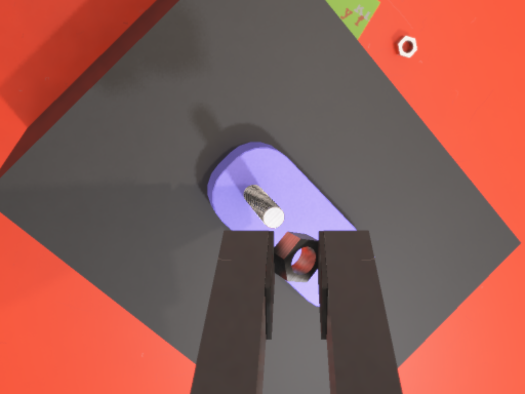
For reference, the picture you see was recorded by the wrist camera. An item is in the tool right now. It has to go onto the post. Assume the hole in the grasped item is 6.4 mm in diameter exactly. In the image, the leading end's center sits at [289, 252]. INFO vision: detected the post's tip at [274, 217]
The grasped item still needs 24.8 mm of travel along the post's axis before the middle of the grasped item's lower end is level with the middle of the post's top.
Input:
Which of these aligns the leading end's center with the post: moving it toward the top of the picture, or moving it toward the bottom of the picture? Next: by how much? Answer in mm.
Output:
Up, 0.2 mm
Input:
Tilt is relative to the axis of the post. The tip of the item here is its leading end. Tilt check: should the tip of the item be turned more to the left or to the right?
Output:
right
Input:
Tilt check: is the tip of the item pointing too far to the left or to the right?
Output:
left
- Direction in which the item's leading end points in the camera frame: [-0.60, -0.28, 0.75]
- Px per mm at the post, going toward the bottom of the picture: 3.7
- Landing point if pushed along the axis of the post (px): [262, 219]
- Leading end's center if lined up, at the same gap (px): [302, 250]
